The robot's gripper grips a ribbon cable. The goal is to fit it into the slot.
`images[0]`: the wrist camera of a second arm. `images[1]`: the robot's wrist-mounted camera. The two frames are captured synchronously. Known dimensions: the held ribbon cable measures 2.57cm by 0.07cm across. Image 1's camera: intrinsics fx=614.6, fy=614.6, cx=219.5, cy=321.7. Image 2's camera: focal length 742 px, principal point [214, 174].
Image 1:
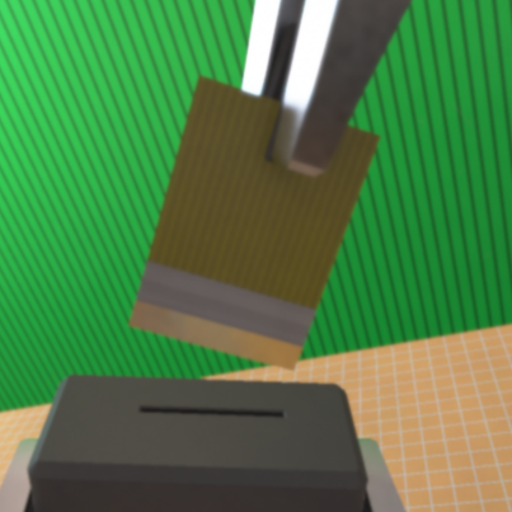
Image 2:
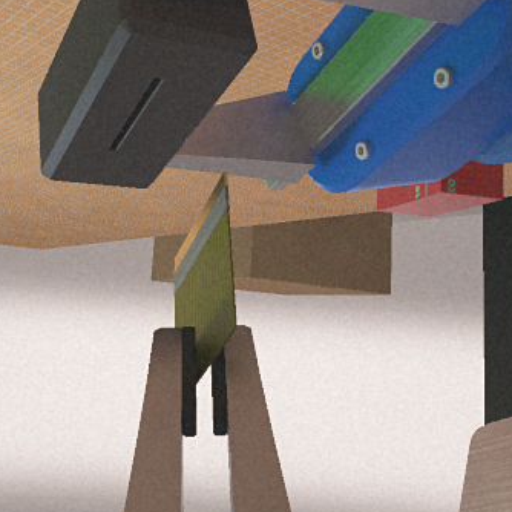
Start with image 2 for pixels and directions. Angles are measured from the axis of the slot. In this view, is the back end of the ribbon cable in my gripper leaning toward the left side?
Yes
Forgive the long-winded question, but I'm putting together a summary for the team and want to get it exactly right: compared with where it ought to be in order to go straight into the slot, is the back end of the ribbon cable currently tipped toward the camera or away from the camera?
Toward
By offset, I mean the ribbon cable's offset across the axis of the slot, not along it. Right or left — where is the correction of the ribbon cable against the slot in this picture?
Left
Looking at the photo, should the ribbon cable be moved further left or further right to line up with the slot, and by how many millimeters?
Further left, 10 mm
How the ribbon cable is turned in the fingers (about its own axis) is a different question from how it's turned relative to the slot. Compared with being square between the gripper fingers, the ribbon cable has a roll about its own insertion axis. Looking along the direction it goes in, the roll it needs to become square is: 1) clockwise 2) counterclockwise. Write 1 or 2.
2
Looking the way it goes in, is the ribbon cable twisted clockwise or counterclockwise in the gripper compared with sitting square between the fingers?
It's twisted clockwise in the gripper.
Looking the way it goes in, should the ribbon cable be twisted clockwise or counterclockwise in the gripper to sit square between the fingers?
It should be twisted counterclockwise in the gripper.
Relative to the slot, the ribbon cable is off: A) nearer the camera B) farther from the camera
B
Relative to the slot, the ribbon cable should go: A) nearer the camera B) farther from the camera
A
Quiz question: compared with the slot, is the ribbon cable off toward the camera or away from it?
Away from it
